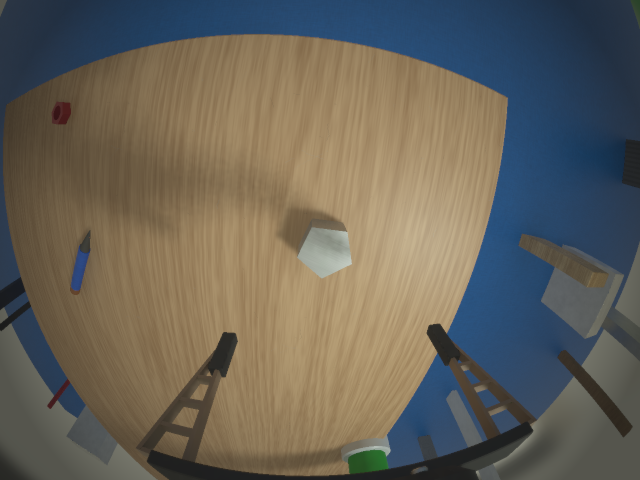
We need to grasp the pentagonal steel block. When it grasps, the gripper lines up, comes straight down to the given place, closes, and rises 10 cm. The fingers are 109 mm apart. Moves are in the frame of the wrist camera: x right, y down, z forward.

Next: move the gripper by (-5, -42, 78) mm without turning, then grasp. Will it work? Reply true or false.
true
